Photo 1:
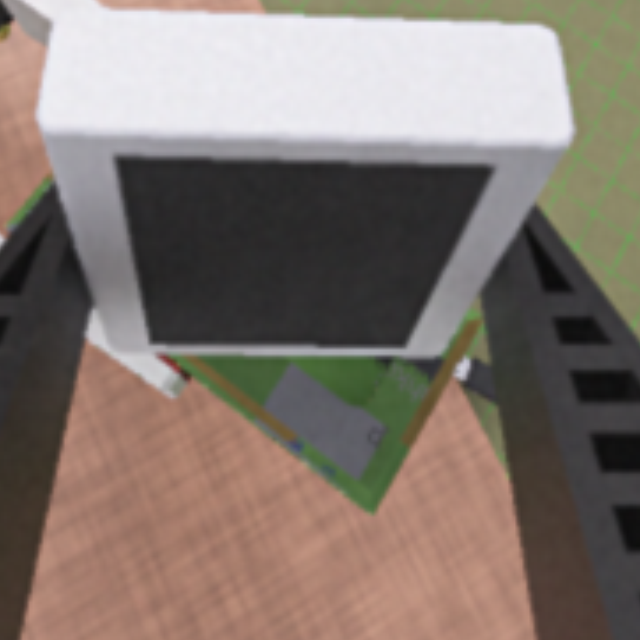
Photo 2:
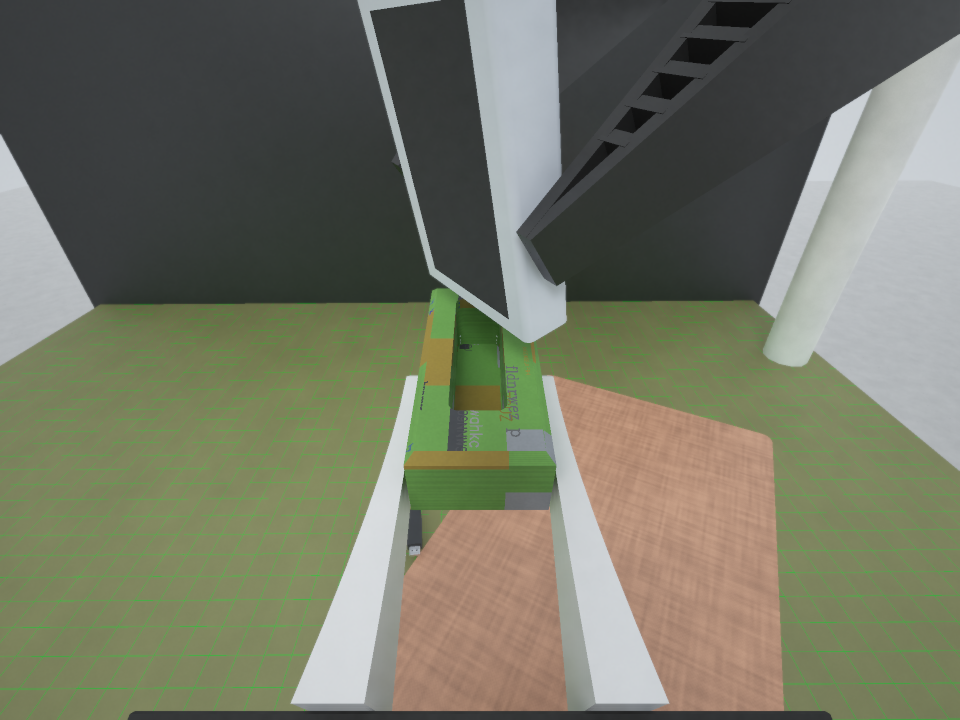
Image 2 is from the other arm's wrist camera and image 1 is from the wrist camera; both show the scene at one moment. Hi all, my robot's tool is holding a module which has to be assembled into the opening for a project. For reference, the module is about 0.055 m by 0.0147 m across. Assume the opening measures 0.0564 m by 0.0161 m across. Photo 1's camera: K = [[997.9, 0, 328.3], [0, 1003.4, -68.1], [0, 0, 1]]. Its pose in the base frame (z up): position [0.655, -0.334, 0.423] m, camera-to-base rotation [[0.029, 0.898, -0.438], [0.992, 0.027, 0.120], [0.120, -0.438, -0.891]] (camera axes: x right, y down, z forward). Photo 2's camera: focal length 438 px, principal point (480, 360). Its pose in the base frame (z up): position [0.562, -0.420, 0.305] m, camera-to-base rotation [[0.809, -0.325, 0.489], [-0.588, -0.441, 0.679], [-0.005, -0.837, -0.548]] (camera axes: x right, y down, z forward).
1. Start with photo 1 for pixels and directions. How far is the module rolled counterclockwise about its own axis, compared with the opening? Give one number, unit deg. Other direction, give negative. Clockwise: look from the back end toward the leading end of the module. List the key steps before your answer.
Across its leading end, its midline runs from (113, 306) to (439, 311)
Matched to the opening, that would run from (151, 217) to (417, 409)
So it's rolled about 34° counterclockwise
Answer: 34

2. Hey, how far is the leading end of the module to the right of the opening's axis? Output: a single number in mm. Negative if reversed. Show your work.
Leading end at (278, 309), opening at (255, 276)
Gap along the axis ≈ 13.7 mm
Pushed straight in, it lands at (279, 322)
Its miss has a component of 25.4 px right
Scale that way ≈ 5.58 px/mm
Offset = 25.4 / 5.58 = 4.6 mm
Answer: 4.6

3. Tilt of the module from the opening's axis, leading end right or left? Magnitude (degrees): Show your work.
Leading end at (278, 309)
50 mm back along its center line: (296, 182)
If it were straight, that would be at (270, 240)
The difference has a component of 23.8 px right
At about 8.05 px/mm, that's 23.8 / 8.05 = 3.0 mm
Its back end leans asin(3.0 / 50) = 3° that way, so its leading end points left
Answer: 3° left

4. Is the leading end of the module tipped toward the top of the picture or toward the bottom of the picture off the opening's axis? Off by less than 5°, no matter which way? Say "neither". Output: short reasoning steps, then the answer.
Leading end at (278, 309)
50 mm back along its center line: (296, 182)
If it were straight, that would be at (270, 240)
The difference has a component of 60.1 px toward the top of the picture
At about 8.15 px/mm, that's 60.1 / 8.15 = 7.4 mm
Its back end leans asin(7.4 / 50) = 9° that way, so its leading end points toward the bottom of the picture
Answer: down

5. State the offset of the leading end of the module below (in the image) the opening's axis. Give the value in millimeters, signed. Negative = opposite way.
7.7
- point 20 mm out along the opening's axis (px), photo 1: (250, 252)
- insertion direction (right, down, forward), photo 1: [-0.03, 0.49, 0.87]
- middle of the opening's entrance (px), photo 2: (478, 345)
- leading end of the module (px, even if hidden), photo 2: (490, 295)
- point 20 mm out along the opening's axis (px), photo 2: (478, 290)
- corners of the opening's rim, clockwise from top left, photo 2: (456, 298), (500, 298), (507, 410), (447, 410)
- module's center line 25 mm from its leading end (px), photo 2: (477, 218)
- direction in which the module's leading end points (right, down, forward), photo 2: [0.16, 0.74, 0.65]
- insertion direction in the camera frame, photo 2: [0.00, 0.77, 0.64]
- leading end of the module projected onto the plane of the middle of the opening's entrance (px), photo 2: (489, 331)
